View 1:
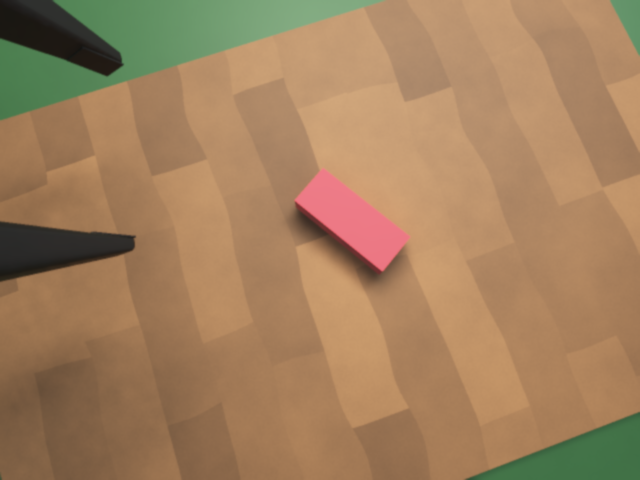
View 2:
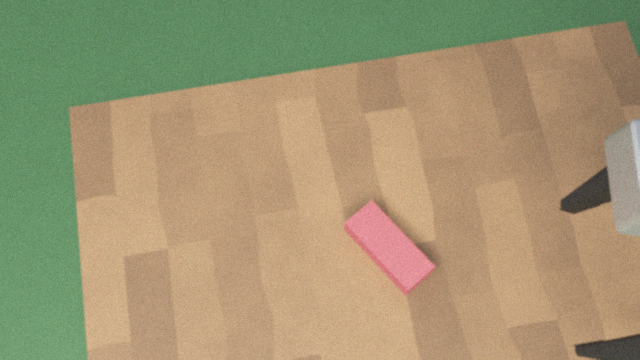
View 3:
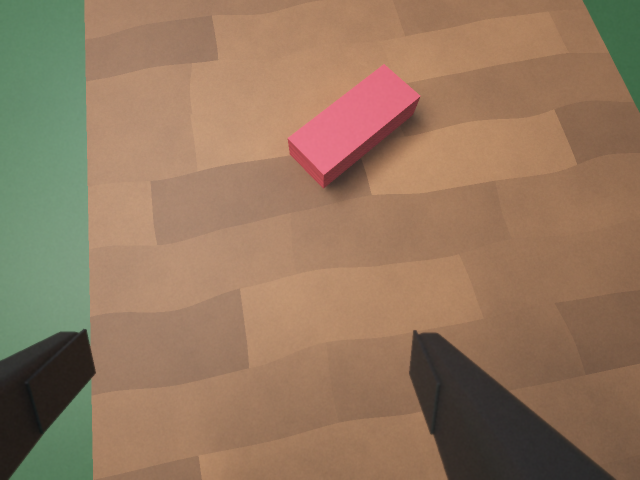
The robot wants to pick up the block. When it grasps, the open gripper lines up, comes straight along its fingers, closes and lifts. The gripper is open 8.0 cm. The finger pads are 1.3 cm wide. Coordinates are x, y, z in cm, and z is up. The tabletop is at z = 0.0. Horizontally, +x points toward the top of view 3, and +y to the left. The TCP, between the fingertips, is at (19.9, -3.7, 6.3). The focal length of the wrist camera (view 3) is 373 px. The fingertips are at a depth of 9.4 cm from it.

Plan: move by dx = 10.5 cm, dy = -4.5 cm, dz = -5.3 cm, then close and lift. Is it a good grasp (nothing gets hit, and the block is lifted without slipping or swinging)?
Yes.

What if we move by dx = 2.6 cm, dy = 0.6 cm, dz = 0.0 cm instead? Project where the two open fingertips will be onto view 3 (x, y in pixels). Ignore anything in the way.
(86, 249) and (382, 250)

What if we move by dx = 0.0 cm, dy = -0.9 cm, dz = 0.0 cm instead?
(127, 351) and (446, 352)

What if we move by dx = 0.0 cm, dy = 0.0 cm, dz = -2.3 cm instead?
(135, 351) and (392, 351)

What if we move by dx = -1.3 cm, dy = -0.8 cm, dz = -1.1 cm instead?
(138, 402) and (434, 403)

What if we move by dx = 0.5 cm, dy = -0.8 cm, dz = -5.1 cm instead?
(191, 337) and (398, 338)

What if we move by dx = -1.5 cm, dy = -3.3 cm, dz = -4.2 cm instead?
(249, 396) and (478, 396)
